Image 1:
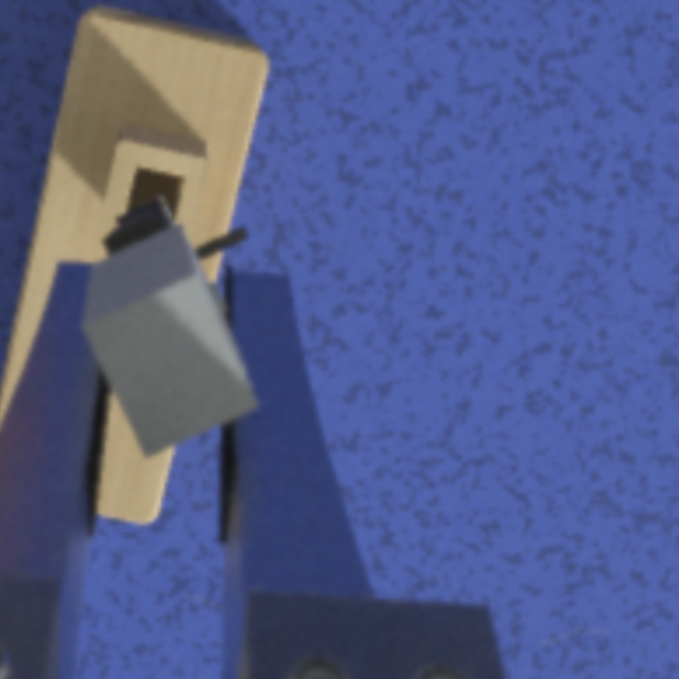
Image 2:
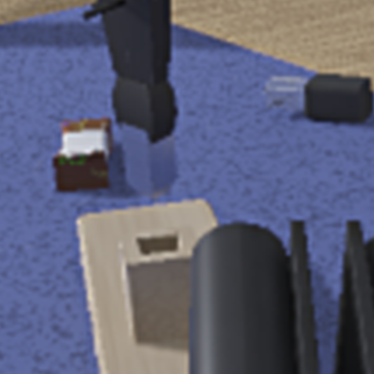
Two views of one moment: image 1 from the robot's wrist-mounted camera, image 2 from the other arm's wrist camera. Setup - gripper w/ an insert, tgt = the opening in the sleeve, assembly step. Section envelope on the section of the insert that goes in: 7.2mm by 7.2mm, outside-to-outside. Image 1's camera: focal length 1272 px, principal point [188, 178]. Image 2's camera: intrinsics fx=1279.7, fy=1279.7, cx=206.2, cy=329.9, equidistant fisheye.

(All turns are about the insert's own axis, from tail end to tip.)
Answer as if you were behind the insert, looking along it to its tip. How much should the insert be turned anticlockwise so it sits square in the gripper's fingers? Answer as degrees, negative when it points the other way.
-28
